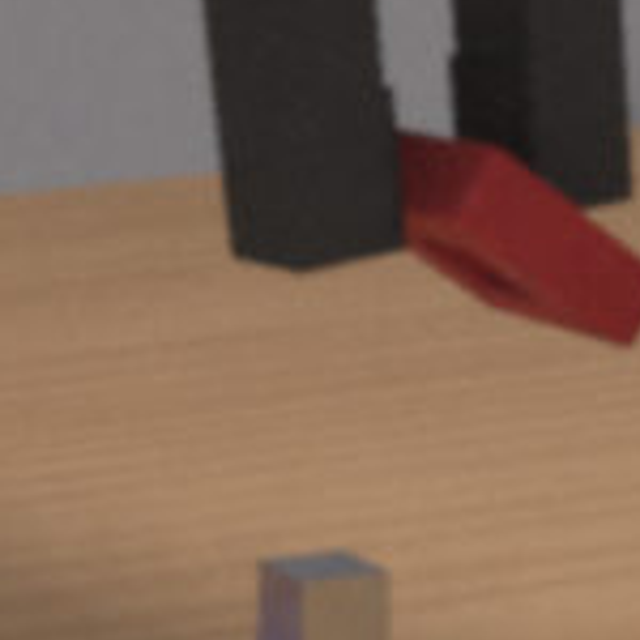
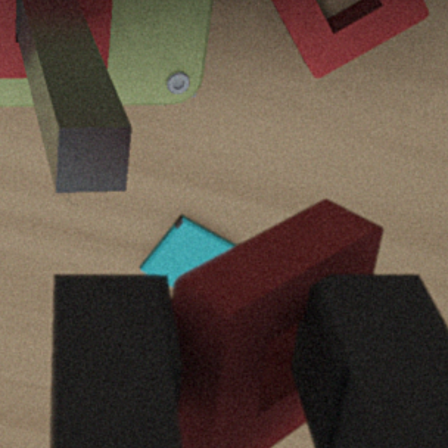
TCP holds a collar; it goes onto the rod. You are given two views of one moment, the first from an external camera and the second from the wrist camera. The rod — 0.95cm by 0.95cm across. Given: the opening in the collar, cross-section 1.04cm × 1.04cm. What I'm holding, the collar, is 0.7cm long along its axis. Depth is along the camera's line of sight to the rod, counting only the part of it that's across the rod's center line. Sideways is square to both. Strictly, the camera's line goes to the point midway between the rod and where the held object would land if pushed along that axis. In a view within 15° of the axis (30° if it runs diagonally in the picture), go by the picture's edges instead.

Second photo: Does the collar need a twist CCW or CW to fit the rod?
It needs a 3° twist CW.
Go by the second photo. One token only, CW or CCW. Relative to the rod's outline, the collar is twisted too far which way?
CCW
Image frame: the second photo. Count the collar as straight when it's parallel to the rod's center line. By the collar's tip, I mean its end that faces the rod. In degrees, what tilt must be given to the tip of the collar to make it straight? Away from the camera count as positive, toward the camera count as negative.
+14°
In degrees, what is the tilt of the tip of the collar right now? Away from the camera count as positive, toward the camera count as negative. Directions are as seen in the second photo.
-14°
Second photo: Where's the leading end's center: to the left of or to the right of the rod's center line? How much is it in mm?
9 mm right
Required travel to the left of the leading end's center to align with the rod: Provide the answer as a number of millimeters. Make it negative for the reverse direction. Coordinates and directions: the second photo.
9
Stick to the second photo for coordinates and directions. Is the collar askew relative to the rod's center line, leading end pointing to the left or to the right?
Left
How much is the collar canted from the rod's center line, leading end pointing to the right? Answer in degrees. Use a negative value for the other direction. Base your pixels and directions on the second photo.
-29
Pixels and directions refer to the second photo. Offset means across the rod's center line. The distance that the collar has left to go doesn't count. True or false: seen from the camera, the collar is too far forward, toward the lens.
False
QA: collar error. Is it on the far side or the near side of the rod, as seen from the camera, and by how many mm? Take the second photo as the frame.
Far side, 10 mm
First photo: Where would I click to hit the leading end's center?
[474, 268]
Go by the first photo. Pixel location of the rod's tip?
[324, 565]
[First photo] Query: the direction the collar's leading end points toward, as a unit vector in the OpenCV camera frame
[-0.49, 0.87, 0.02]
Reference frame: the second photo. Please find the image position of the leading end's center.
[242, 324]
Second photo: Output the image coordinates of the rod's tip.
[93, 160]
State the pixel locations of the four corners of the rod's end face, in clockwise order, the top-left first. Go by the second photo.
[58, 128], [132, 127], [126, 191], [55, 193]
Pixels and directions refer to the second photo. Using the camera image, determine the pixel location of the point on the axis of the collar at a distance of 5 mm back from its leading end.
[277, 348]
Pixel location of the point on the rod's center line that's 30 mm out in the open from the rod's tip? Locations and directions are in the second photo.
[138, 296]
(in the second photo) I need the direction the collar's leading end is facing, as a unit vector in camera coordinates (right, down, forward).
[-0.64, -0.43, 0.64]
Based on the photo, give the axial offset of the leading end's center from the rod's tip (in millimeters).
29
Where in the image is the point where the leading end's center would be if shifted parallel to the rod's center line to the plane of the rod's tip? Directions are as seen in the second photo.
[181, 194]
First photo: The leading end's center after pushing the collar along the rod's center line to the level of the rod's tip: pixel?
[463, 565]
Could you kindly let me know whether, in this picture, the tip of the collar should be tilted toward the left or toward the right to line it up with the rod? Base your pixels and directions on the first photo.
The tip should be tilted toward the right.
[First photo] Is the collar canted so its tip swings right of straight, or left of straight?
Left
